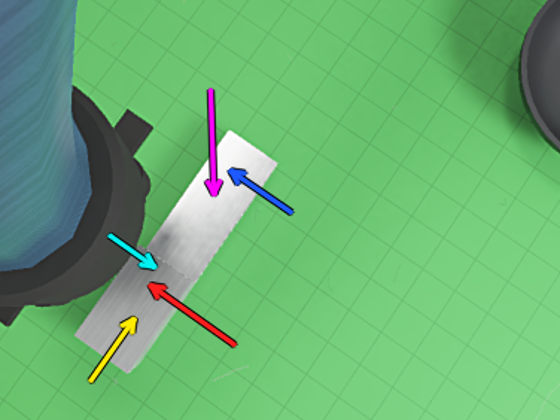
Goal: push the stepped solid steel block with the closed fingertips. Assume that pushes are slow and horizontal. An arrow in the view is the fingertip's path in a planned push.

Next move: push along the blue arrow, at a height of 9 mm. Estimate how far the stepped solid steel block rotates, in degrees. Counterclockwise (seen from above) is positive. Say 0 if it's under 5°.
16
